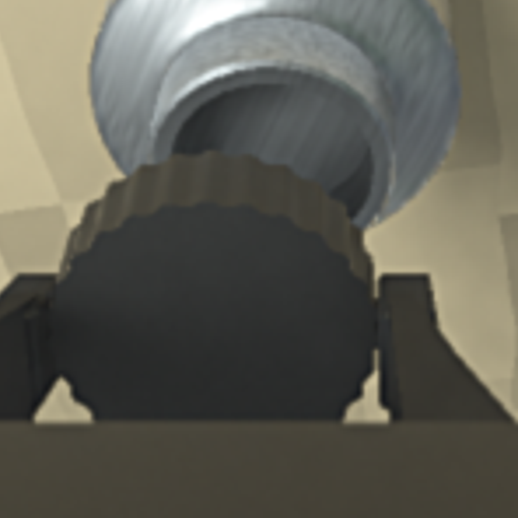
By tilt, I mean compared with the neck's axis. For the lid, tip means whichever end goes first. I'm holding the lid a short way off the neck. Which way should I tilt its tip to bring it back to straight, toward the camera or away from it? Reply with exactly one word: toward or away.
toward
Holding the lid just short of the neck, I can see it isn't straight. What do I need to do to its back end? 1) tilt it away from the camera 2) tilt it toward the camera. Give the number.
1
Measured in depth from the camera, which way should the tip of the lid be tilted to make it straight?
Toward the camera
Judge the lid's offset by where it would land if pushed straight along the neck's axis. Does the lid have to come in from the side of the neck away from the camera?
Yes
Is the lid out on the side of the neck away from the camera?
Yes
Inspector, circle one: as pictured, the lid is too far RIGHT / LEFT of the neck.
Left
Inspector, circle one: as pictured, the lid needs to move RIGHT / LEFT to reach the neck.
Right
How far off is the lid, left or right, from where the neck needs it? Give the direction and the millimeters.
5.7 mm left
